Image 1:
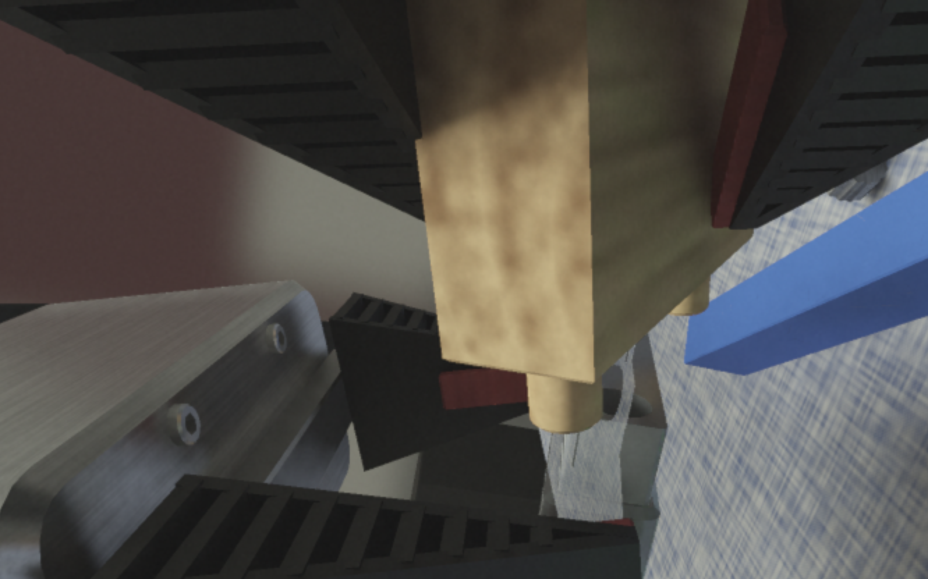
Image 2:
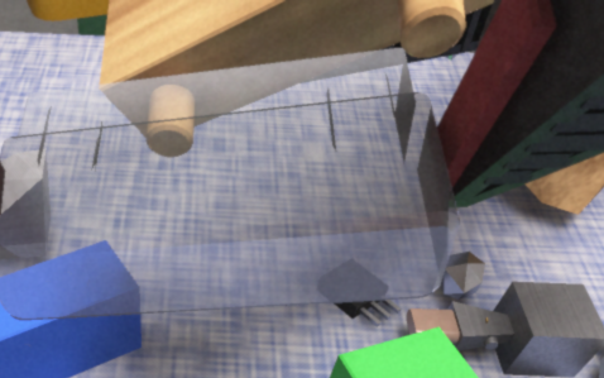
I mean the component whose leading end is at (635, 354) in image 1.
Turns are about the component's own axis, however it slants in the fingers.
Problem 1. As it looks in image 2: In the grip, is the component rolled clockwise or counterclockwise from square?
Counterclockwise

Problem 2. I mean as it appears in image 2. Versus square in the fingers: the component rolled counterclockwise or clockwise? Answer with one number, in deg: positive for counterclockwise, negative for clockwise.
23.4

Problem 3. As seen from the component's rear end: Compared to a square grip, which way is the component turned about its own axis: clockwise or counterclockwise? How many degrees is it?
23.4° clockwise

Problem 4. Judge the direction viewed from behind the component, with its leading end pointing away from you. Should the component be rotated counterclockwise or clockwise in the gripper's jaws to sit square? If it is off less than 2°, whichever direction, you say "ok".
Counterclockwise

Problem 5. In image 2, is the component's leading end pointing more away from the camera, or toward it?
Toward
